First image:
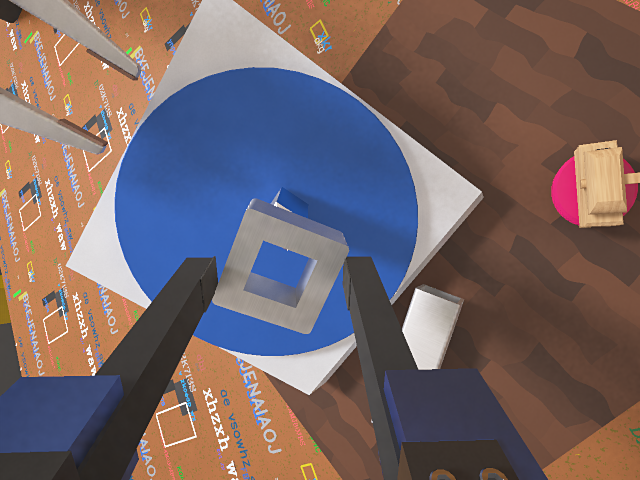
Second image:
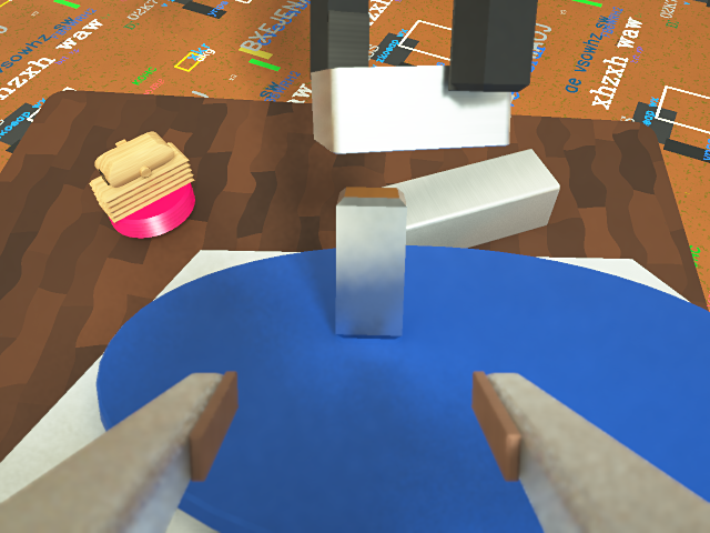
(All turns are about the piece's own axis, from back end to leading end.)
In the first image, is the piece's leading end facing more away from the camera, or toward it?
away

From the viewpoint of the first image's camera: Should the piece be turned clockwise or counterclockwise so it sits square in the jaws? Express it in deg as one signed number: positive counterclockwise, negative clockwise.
23

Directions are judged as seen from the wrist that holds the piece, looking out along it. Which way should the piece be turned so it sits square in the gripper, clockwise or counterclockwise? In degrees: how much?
counterclockwise, 23°

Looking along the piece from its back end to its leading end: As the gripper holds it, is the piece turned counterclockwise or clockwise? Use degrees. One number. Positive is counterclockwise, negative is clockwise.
-23
